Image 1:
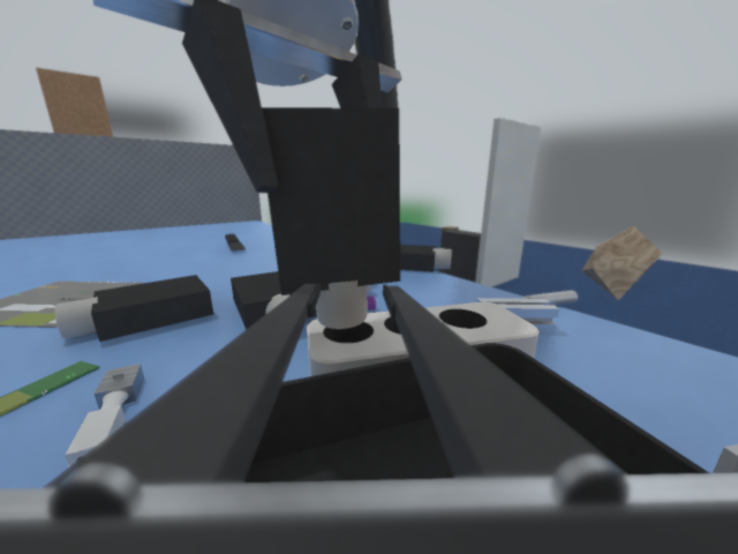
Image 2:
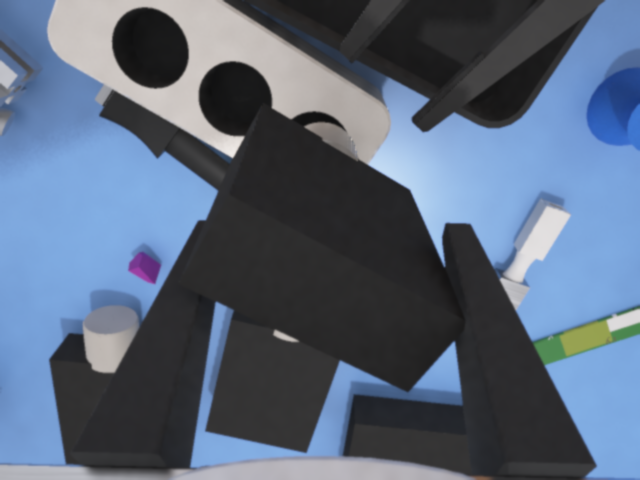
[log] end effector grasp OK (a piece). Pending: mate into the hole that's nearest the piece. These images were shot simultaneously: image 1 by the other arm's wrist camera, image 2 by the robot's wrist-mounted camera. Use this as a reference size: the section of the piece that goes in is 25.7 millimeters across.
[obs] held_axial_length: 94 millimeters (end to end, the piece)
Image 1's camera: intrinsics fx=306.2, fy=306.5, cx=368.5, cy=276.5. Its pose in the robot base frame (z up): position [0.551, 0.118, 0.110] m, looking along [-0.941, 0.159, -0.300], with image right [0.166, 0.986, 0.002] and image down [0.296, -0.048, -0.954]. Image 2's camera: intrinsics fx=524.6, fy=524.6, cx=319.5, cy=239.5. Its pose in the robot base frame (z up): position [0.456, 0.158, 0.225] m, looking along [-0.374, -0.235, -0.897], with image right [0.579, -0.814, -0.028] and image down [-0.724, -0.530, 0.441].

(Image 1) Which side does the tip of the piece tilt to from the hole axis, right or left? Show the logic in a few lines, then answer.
Tip at [342, 317]
50 mm back along its center line: [335, 219]
If it were straight, that would be at [340, 218]
The difference has a component of 4.5 px left
At about 2.17 px/mm, that's 4.5 / 2.17 = 2.1 mm
Its back end leans asin(2.1 / 50) = 2° that way, so its tip points right
=> Right

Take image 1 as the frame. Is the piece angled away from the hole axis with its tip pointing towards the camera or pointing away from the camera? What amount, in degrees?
Away, 1°

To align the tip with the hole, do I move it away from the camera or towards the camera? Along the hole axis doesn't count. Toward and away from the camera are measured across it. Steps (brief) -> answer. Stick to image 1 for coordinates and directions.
Image 1: tip at [342, 317], hole at [348, 330]
Image 2: tip at [321, 156], hole at [314, 147]
Let g be the gap along the axis, d the offset away from image 1's camera, and s the offset to the right in image 1
s ≈ -2.9 mm
In image 1 it looks 6.8 mm out along the axis: 0.89 g + 0.46 d = 6.8
In image 2 it looks 3.1 mm out along the axis: 0.28 g + 0.81 d - 0.52 s = 3.1
Solving: g = 8.1 mm, d = -0.8 mm
=> Away
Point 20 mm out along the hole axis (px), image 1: [347, 294]
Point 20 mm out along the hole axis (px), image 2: [312, 163]
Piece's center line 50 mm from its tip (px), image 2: [323, 214]
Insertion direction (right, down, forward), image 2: [0.03, -0.44, 0.90]
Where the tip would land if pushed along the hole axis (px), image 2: [321, 150]
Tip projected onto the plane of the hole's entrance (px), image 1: [343, 331]
